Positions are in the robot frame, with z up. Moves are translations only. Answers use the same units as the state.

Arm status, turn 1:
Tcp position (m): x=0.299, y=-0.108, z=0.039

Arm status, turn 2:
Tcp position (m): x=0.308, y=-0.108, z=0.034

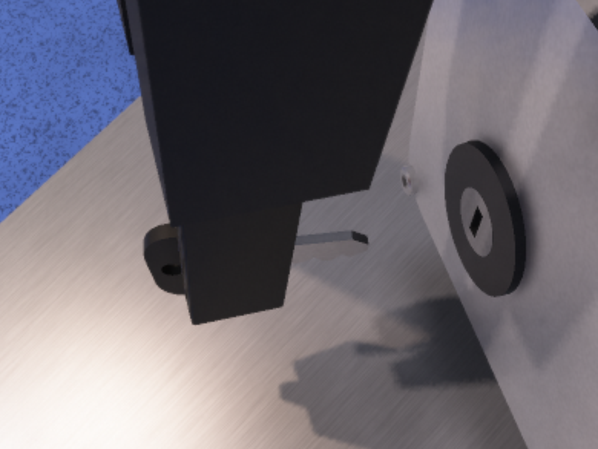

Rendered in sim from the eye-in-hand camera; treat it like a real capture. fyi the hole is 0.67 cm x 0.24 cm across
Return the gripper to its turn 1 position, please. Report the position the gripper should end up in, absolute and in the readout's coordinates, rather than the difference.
x=0.299, y=-0.108, z=0.039
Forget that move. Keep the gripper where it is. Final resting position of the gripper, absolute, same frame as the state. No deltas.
x=0.308, y=-0.108, z=0.034
